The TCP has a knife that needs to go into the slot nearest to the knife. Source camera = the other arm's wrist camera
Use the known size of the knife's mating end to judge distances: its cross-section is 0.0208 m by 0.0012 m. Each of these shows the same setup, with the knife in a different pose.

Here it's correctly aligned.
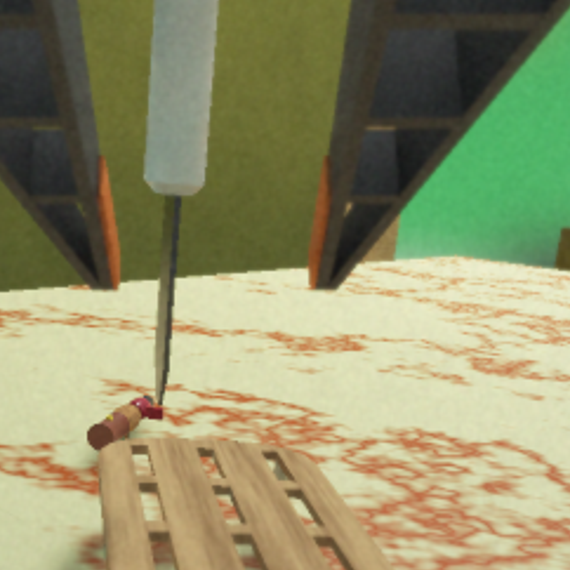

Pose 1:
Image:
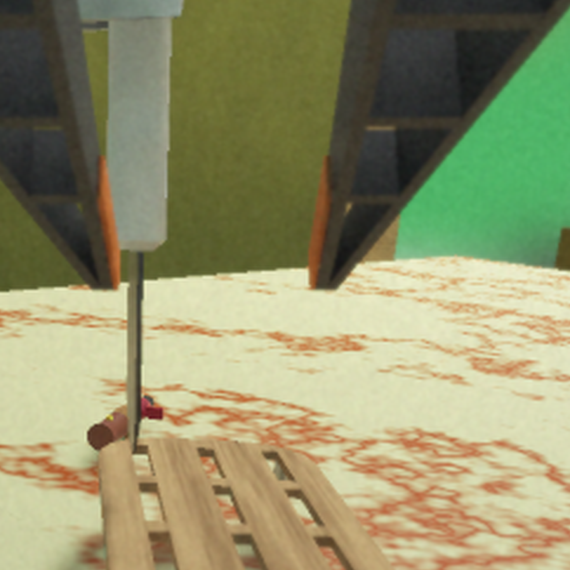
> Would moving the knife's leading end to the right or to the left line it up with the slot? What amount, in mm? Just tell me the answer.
4.7 mm right
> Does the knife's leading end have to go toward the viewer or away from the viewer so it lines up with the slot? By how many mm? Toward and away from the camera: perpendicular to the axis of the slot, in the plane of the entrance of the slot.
2.6 mm toward
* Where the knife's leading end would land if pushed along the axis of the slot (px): (129, 495)
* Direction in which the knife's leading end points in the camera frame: [-0.04, 0.94, 0.34]

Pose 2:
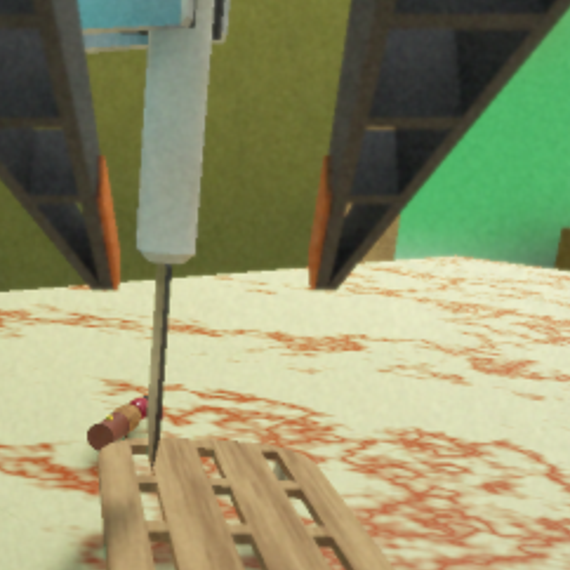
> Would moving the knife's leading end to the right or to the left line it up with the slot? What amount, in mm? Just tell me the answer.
0.7 mm right
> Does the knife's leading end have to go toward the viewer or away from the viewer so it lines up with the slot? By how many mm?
0.4 mm away
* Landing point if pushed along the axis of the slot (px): (148, 501)
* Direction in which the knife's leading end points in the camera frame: [-0.08, 0.94, 0.33]

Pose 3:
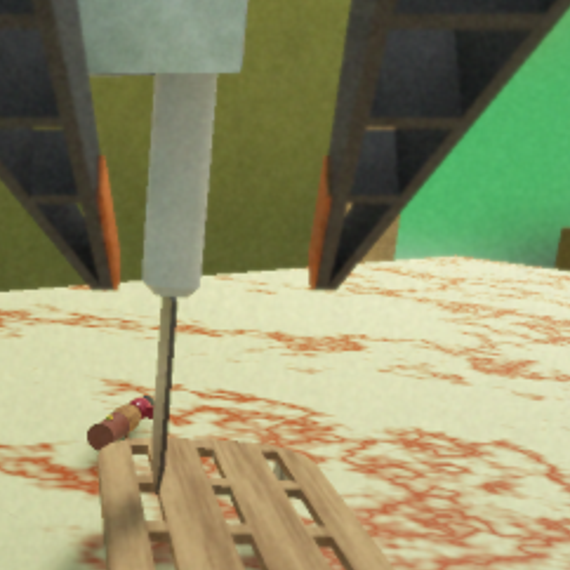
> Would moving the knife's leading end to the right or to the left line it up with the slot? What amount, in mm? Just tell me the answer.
0.6 mm left
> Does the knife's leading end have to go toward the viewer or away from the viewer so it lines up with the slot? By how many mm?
0.0 mm
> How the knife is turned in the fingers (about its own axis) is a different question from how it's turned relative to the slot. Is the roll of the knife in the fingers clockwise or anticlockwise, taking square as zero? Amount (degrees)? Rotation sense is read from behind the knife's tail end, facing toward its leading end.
17° clockwise
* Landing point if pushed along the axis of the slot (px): (154, 501)
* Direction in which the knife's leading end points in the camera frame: [-0.09, 0.94, 0.33]

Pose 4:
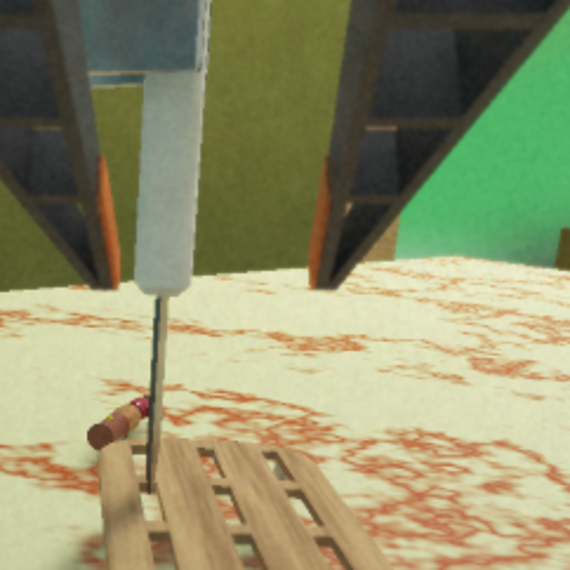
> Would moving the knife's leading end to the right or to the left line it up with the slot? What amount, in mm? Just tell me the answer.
0.3 mm right
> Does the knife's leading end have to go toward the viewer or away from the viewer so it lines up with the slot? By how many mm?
1.0 mm toward
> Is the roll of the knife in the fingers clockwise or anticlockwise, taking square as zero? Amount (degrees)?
0°
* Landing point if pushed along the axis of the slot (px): (150, 499)
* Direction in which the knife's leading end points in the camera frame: [-0.07, 0.95, 0.30]

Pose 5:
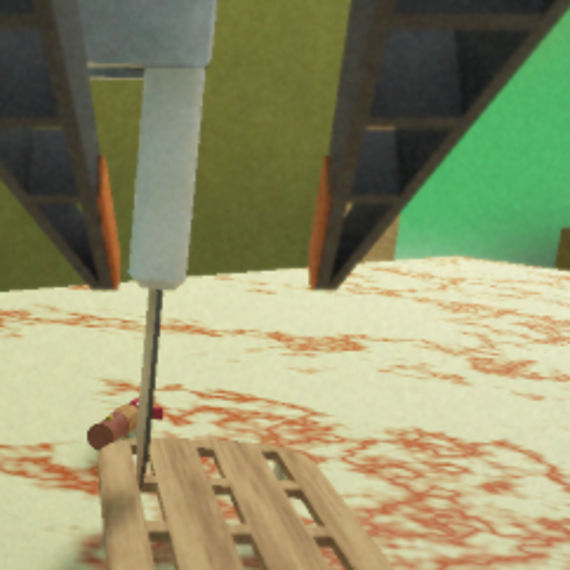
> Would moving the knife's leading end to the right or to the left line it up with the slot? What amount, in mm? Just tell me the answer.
2.9 mm right
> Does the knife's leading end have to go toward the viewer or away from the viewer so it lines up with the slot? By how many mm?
1.8 mm toward
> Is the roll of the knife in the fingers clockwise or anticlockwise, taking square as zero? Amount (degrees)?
0°
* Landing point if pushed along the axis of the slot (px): (138, 497)
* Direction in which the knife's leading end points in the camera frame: [-0.10, 0.95, 0.28]
